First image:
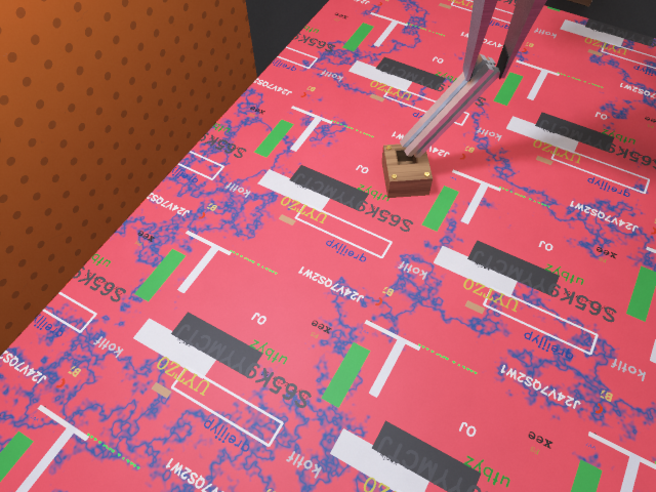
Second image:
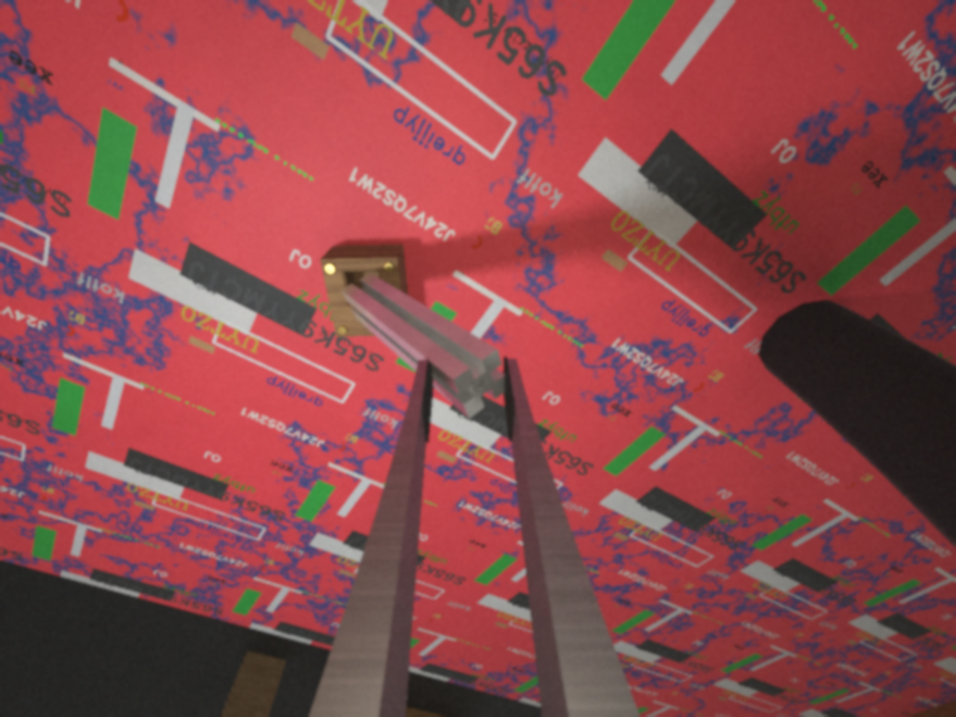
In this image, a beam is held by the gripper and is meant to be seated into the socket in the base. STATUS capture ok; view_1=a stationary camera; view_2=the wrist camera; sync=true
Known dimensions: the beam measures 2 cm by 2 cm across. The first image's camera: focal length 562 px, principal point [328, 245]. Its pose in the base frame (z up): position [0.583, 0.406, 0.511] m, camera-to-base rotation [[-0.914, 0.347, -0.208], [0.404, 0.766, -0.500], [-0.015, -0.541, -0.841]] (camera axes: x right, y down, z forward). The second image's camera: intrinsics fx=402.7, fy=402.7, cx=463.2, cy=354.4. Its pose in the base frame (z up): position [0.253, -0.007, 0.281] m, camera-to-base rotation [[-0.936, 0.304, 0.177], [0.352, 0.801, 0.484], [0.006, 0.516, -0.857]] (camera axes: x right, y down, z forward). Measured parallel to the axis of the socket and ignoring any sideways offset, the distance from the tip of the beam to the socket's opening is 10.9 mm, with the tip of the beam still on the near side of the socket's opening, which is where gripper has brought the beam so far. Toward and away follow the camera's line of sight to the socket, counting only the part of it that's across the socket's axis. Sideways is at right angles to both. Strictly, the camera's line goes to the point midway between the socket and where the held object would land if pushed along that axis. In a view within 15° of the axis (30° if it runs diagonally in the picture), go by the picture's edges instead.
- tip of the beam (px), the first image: [409, 149]
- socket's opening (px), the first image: [406, 156]
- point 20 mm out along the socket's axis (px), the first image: [408, 143]
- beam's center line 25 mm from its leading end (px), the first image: [424, 134]
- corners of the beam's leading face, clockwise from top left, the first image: [399, 141], [412, 143], [419, 157], [406, 155]
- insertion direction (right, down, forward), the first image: [0.01, 0.54, 0.84]
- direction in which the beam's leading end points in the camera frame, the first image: [-0.52, 0.54, 0.66]
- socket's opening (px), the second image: [363, 288]
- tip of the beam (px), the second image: [363, 296]
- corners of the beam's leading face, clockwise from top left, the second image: [340, 289], [370, 273], [384, 301], [355, 318]
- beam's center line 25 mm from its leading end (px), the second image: [379, 308]
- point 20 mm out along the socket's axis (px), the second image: [356, 301]
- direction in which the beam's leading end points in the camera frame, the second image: [-0.54, -0.37, 0.75]
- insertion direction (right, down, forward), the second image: [-0.01, -0.52, 0.86]
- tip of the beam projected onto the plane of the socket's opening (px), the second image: [366, 289]
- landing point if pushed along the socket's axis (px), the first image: [408, 156]
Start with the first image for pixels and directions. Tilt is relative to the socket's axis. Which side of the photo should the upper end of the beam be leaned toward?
The left.
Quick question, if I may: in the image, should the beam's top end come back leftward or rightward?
It should come back 30° leftward.
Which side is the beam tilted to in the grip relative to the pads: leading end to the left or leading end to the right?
left
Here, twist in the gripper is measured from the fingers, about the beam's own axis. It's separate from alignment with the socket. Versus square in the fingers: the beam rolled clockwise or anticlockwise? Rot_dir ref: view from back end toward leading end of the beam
anticlockwise
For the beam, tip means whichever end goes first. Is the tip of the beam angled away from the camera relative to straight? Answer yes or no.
no
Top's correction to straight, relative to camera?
13° toward the camera.
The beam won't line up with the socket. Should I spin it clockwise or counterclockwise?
Spin it 17° clockwise.
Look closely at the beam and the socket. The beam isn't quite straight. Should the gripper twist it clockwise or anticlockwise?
clockwise
